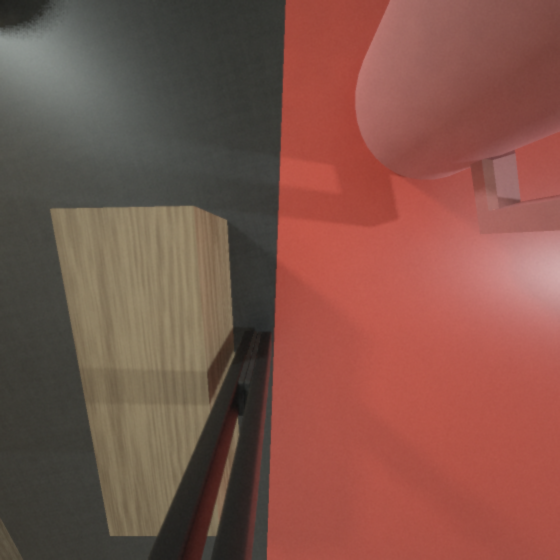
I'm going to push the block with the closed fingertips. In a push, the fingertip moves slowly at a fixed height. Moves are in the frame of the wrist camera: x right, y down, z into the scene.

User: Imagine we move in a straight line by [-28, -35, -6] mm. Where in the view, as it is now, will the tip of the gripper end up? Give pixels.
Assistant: [202, 275]

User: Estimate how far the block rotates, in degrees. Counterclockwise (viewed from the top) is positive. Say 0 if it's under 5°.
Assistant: 16
